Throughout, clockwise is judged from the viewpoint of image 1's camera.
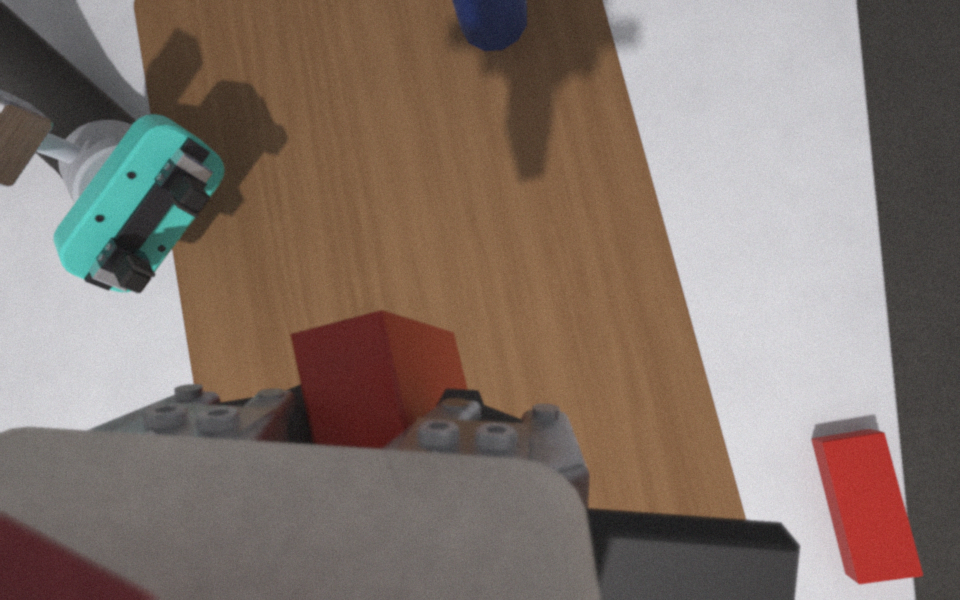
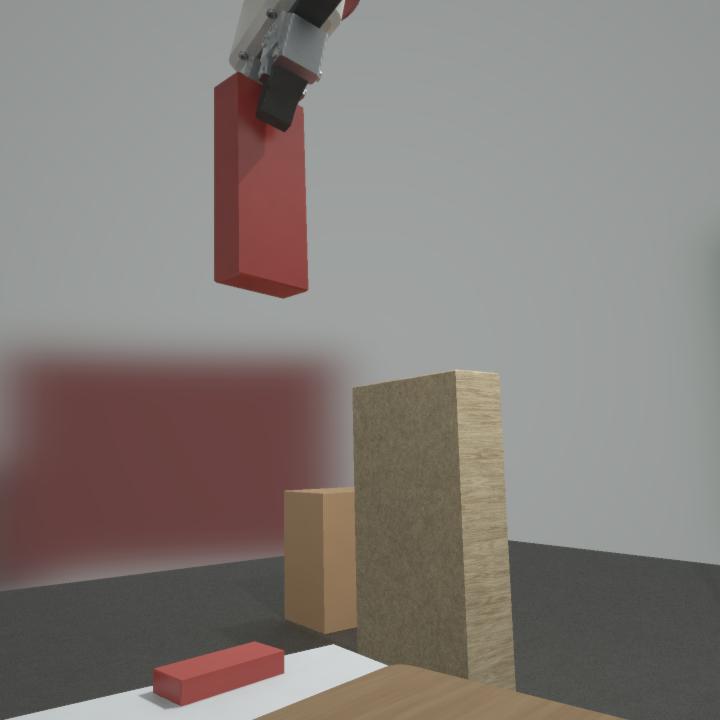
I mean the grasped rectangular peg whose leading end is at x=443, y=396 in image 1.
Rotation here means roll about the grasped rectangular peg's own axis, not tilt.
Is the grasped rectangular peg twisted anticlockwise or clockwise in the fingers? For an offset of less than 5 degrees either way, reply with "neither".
anticlockwise
